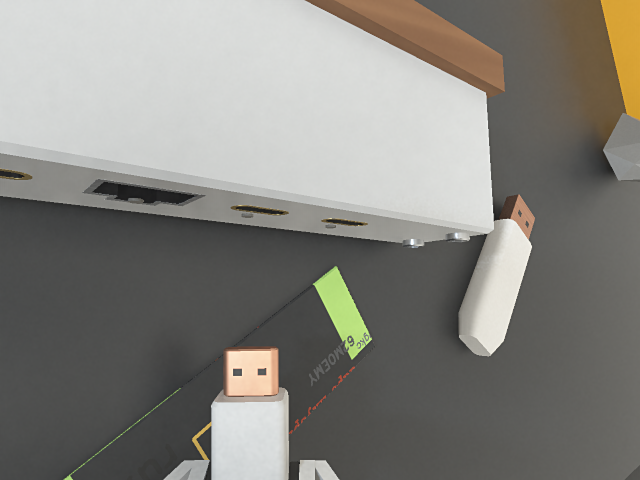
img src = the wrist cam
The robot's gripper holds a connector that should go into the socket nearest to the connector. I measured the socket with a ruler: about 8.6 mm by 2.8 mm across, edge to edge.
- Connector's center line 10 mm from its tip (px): [251, 414]
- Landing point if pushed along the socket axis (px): [253, 209]
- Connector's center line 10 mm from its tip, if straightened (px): [249, 416]
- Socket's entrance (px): [260, 210]
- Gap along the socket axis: 21.3 mm
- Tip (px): [250, 347]
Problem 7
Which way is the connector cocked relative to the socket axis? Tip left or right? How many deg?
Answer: 1 degree left
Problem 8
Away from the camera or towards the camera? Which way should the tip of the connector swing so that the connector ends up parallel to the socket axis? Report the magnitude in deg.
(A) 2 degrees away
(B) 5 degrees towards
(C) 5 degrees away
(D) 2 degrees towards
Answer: C
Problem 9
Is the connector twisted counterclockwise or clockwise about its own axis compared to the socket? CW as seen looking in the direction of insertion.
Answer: Counterclockwise
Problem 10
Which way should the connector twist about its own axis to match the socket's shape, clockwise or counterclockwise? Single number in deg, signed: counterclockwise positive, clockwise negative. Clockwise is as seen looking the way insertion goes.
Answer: -38
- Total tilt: 5 degrees
